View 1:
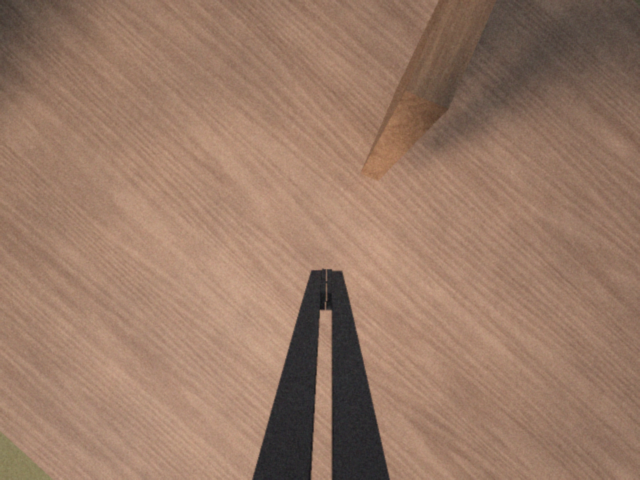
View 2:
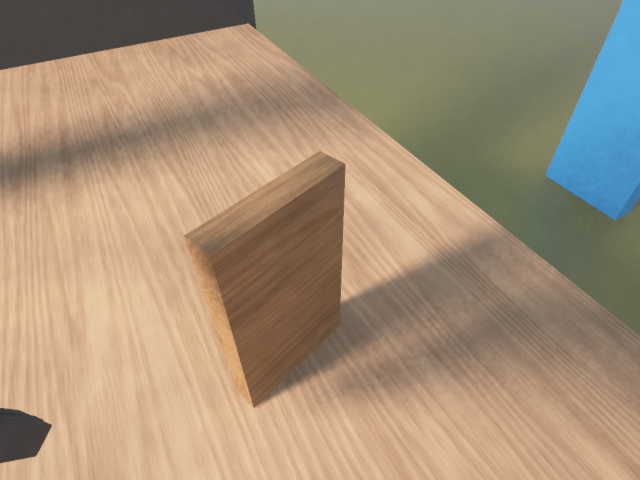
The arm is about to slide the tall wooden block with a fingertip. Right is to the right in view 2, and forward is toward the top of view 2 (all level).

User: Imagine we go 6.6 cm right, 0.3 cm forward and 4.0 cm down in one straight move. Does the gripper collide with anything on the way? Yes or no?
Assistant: No
